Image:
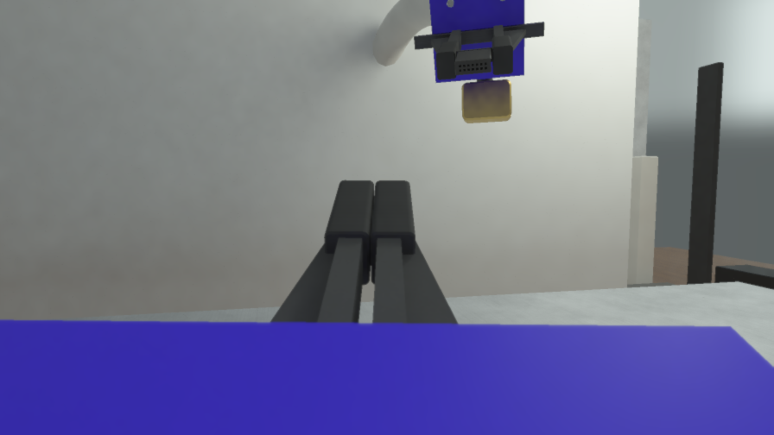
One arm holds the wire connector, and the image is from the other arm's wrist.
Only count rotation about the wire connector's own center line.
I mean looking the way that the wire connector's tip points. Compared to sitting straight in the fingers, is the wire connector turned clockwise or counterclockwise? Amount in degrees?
0°
